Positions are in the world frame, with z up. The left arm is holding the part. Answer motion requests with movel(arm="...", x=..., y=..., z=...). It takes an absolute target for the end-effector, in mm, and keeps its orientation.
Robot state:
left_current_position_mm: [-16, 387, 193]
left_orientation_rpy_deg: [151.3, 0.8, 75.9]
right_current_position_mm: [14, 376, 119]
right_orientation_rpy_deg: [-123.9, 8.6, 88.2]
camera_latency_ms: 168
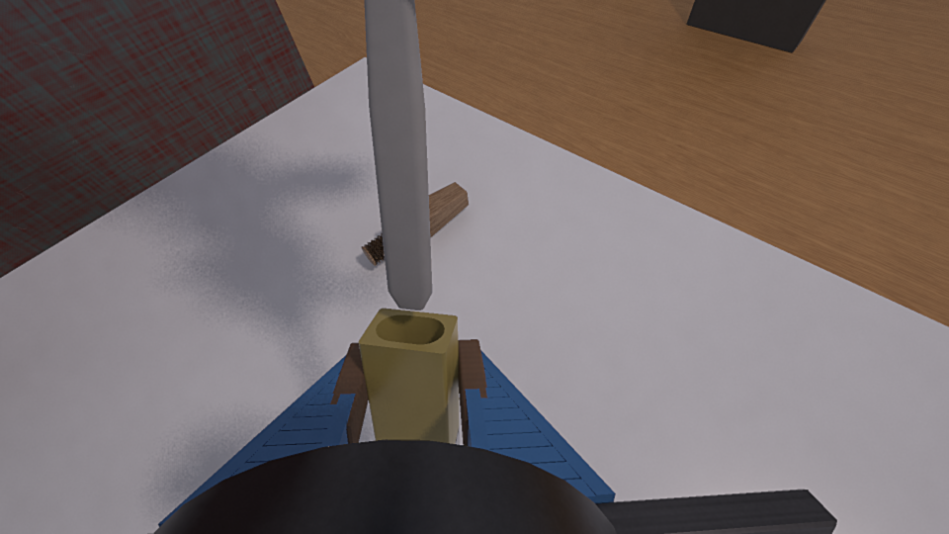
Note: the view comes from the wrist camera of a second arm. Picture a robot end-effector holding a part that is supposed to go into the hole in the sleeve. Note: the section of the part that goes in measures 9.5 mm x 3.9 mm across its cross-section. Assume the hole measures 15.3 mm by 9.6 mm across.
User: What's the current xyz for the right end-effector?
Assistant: [14, 376, 119]
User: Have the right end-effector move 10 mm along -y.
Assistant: movel(arm="right", x=14, y=366, z=119)
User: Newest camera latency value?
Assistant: 168 ms
